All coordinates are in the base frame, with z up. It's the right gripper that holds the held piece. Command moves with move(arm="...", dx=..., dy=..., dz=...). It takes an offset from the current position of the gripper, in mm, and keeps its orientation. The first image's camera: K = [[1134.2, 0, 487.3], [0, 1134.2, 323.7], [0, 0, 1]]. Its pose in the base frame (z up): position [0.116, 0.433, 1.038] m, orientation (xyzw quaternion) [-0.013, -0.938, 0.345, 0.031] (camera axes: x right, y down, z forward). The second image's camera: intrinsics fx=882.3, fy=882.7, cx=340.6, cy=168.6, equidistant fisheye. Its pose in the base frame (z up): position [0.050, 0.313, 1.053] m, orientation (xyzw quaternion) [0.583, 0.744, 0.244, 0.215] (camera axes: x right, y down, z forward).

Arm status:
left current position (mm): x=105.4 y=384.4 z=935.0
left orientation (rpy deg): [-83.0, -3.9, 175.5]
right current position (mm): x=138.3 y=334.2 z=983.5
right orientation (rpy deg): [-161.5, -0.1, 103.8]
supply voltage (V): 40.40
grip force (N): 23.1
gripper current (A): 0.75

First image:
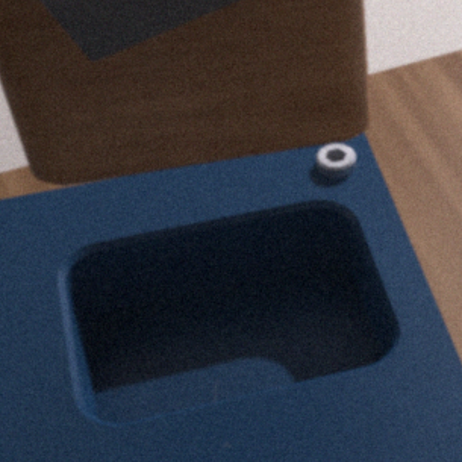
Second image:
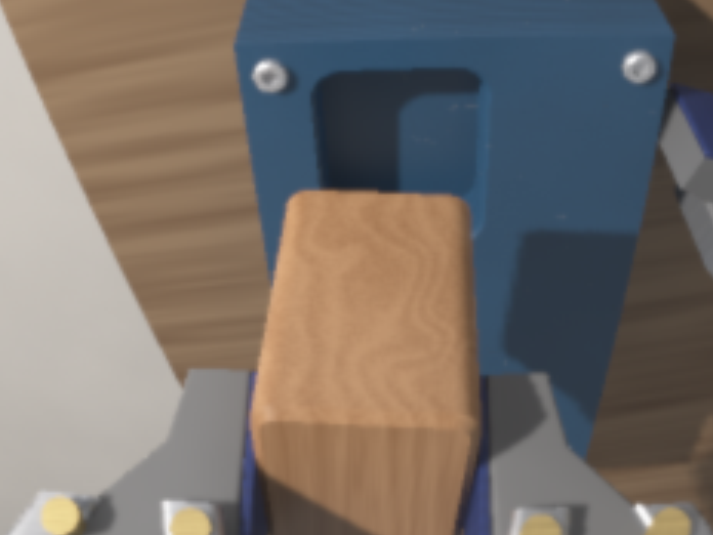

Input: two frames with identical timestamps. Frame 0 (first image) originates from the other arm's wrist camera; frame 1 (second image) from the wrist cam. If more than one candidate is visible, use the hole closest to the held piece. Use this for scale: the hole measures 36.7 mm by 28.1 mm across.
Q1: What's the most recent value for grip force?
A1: 23.1 N

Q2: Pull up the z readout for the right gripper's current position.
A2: 983.5

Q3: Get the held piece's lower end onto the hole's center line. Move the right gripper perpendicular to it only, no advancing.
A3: move(arm="right", dx=-0.2, dy=4.3, dz=0.0)

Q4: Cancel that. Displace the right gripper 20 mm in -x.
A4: move(arm="right", dx=-20.0, dy=0.0, dz=0.0)
